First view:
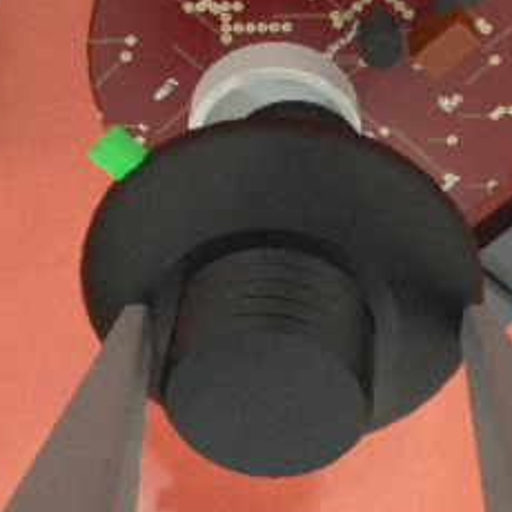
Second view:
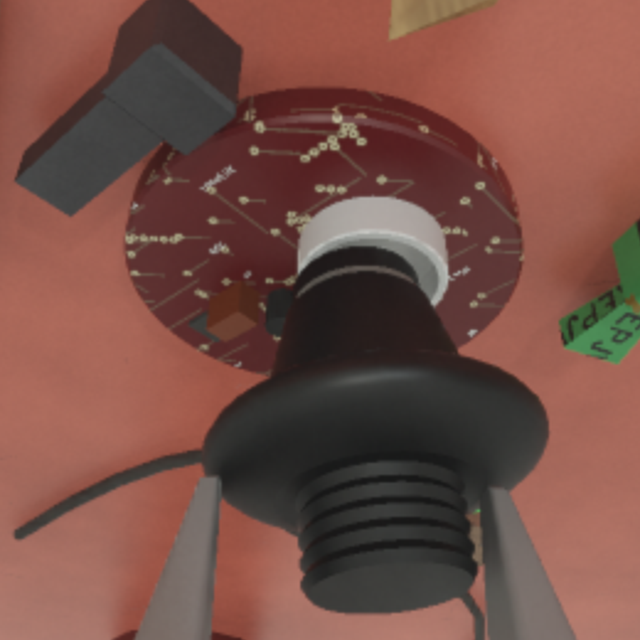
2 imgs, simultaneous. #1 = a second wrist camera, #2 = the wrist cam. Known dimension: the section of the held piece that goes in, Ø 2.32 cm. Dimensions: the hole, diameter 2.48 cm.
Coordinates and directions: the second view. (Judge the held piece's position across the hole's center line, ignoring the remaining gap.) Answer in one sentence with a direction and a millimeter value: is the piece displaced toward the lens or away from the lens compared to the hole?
It is displaced 2.1 mm toward the lens.
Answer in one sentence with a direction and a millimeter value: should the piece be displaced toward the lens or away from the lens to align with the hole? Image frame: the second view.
It should be displaced 2.1 mm away from the lens.
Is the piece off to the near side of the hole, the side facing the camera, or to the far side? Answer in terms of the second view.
near
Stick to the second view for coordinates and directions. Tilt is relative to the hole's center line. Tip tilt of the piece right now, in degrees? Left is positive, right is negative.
+5°
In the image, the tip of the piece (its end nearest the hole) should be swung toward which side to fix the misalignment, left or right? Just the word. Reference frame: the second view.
right
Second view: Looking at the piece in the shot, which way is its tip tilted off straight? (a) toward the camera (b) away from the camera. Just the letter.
a
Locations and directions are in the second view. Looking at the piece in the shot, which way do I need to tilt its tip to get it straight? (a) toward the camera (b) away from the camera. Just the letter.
b
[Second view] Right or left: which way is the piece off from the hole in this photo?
It's off to the left.
